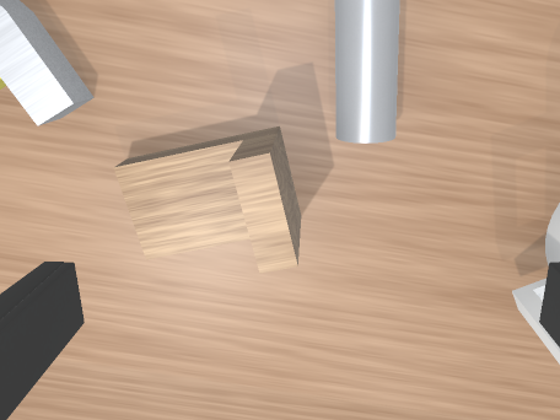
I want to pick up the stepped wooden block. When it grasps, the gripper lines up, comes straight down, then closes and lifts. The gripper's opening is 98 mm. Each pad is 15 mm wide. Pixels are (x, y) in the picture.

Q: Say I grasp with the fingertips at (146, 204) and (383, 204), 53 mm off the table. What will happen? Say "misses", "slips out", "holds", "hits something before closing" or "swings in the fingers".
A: holds
